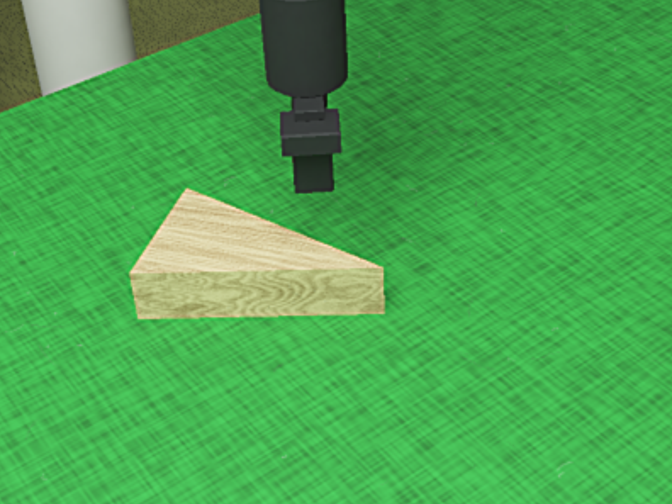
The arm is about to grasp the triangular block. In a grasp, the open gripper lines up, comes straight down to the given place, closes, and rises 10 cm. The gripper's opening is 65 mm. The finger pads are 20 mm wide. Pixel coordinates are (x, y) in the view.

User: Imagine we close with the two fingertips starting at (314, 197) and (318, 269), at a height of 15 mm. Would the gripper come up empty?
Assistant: Yes
